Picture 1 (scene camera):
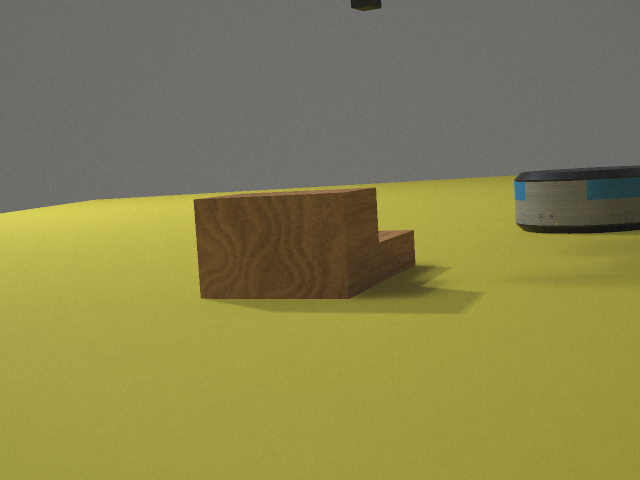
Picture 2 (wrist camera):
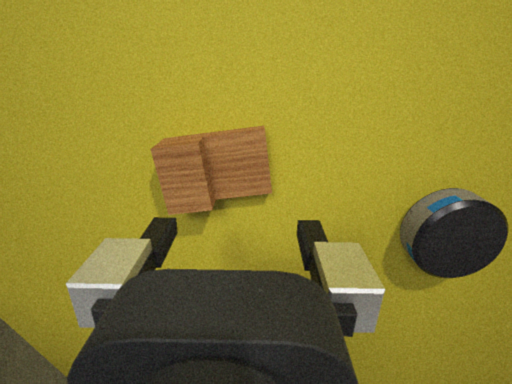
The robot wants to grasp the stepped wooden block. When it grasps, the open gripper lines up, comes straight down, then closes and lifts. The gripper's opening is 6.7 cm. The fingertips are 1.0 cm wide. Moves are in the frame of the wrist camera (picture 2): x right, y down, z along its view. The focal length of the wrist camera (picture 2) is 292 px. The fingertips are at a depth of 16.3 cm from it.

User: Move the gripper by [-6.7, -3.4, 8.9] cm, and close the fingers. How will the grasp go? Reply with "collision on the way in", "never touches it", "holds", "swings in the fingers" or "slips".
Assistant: collision on the way in
